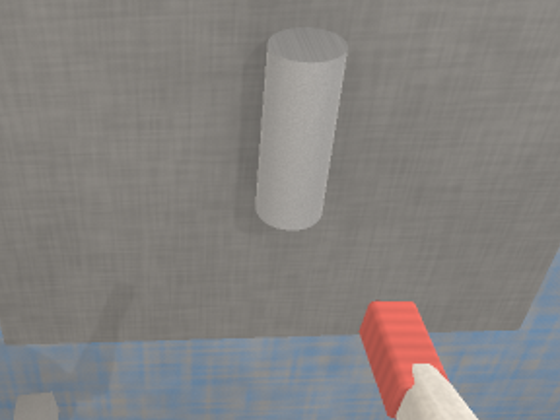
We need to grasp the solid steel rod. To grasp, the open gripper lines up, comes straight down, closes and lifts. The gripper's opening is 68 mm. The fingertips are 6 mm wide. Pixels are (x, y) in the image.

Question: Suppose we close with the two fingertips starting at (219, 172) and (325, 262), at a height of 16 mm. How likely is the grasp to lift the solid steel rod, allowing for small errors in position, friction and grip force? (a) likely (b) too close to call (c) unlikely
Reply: c
